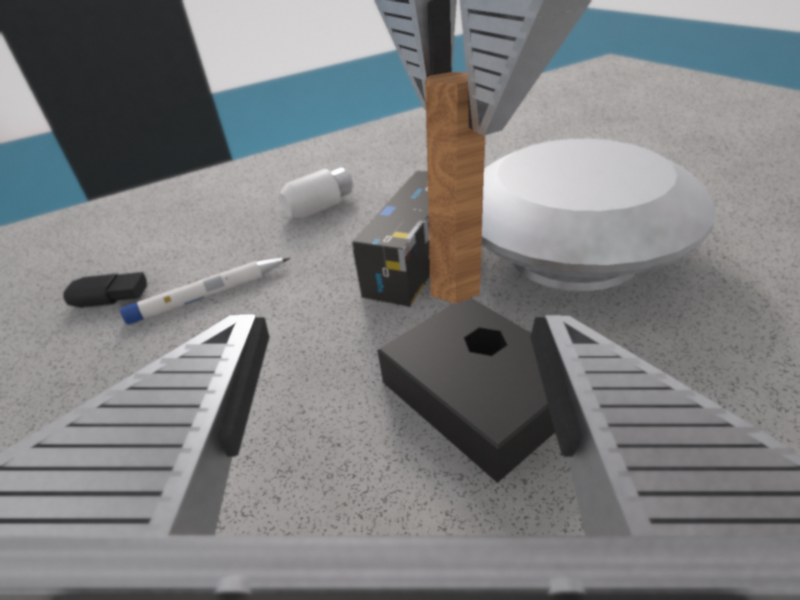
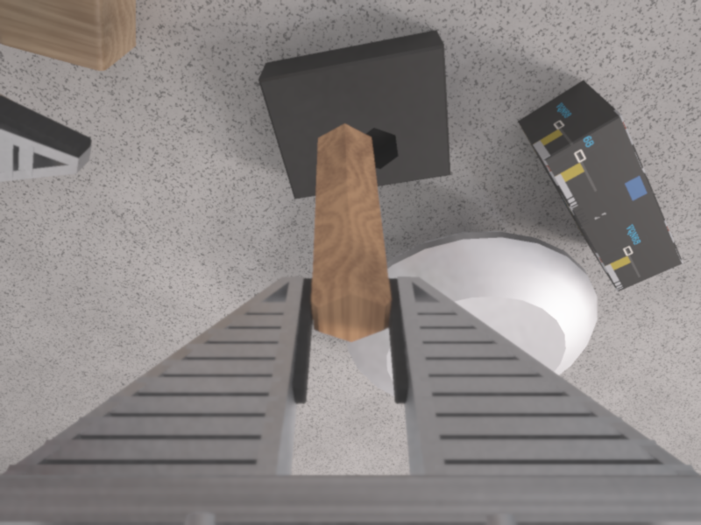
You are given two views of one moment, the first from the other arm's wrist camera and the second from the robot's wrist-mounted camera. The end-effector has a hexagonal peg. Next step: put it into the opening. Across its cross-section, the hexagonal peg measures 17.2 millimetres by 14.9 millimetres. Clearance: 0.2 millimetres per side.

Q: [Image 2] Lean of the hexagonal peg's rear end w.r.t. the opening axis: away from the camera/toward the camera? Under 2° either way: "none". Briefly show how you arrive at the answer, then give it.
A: Tip at (344, 149)
50 mm back along its center line: (349, 273)
If it were straight, that would be at (341, 260)
The difference has a component of 13.5 px away from the camera
At about 3.67 px/mm, that's 13.5 / 3.67 = 3.7 mm
Its rear end leans asin(3.7 / 50) = 4° that way, so its tip points toward the camera
Final answer: away
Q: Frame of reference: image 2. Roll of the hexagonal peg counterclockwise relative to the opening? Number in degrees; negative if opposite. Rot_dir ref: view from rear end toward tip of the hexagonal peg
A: -10
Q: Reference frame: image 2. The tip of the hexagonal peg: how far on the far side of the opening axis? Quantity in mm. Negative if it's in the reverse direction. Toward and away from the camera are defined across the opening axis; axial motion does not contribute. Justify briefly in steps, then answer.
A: Image 2: tip at (344, 149), opening at (377, 149)
Image 1: tip at (454, 290), opening at (485, 341)
Let g be the gap along the axis, d the offset away from image 2's camera, and s the offset to the right in image 2
s ≈ -10.6 mm
In image 2 it looks -0.9 mm out along the axis: 0.45 g + 0.89 d + 0.06 s = -0.9
In image 1 it looks 15.8 mm out along the axis: 0.74 g + 0.42 d + 0.53 s = 15.8
Solving: g = 40.8 mm, d = -20.9 mm
Final answer: -20.9
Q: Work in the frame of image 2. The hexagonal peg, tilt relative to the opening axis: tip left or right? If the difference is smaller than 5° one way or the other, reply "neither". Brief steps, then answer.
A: Tip at (344, 149)
50 mm back along its center line: (349, 273)
If it were straight, that would be at (341, 260)
The difference has a component of 7.3 px right
At about 4.82 px/mm, that's 7.3 / 4.82 = 1.5 mm
Its rear end leans asin(1.5 / 50) = 2° that way, so its tip points left
Final answer: neither
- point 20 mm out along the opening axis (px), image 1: (485, 300)
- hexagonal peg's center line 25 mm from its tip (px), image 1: (454, 217)
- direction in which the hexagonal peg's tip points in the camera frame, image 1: [0.06, 0.83, 0.56]
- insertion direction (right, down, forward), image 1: [0.10, 0.79, 0.61]
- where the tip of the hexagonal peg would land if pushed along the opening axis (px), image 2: (346, 96)
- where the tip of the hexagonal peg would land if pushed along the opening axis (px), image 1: (458, 380)
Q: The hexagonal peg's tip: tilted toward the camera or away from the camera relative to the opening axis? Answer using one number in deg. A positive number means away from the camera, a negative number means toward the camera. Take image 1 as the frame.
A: -4
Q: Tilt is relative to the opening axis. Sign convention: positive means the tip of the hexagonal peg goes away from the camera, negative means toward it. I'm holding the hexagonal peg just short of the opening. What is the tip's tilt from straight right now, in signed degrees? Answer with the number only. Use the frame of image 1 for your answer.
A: -4
